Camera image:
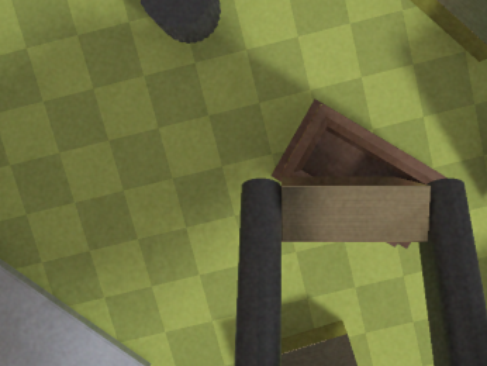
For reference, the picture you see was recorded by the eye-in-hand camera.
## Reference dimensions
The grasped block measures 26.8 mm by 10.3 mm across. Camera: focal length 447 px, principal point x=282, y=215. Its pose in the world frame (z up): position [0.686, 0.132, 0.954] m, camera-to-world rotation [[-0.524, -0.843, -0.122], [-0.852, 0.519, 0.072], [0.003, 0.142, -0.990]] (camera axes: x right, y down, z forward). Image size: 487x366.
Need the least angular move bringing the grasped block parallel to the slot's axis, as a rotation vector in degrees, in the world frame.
[0, 0, 0]
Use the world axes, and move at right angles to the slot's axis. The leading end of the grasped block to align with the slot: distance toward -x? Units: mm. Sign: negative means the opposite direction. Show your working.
Move to the right ≈ 7.1 mm, along [-0.52, -0.85, 0.00]
Move toward the bottom of the picture ≈ -4.7 mm, along [-0.85, 0.52, 0.00]
x: 7.1 × -0.52 + -4.7 × -0.85 = 0.3 mm
So: -0.3
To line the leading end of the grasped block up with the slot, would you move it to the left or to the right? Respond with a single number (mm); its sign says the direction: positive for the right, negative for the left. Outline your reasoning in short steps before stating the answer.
Leading end at x=337, y=197, slot at x=365, y=177
Gap along the axis ≈ 2.1 mm
Pushed straight in, it lands at x=336, y=196
Its miss has a component of 28.9 px to the left
Scale that way ≈ 4.06 px/mm
Offset = 28.9 / 4.06 = 7.1 mm
So: 7.1
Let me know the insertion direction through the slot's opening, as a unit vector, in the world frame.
[0.00, 0.00, -1.00]
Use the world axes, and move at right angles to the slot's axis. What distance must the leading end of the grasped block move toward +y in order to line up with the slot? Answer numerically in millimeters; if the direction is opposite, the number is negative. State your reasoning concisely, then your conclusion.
Move to the right ≈ 7.1 mm, along [-0.52, -0.85, 0.00]
Move toward the bottom of the picture ≈ -4.7 mm, along [-0.85, 0.52, 0.00]
y: 7.1 × -0.85 + -4.7 × 0.52 = -8.5 mm
So: -8.5
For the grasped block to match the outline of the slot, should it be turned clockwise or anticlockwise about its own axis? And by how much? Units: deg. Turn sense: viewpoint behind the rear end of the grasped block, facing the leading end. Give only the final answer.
Clockwise, 30°
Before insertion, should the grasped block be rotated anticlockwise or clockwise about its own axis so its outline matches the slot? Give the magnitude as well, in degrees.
Clockwise, 30°
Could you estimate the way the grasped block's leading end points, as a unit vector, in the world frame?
[0.00, -0.01, -1.00]
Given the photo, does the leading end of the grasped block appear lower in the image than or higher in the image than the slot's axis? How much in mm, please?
Lower, 4.7 mm
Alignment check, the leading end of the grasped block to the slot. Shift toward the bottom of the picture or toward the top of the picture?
Up
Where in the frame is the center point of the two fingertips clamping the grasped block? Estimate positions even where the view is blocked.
x=350, y=194
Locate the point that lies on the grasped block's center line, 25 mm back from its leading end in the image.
x=353, y=212
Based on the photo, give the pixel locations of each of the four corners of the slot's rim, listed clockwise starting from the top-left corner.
x=327, y=125, x=428, y=185, x=402, y=228, x=301, y=170
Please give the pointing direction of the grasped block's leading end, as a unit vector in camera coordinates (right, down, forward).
[0.00, -0.15, 0.99]
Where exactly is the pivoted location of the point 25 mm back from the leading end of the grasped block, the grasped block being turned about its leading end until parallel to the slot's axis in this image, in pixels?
x=353, y=211
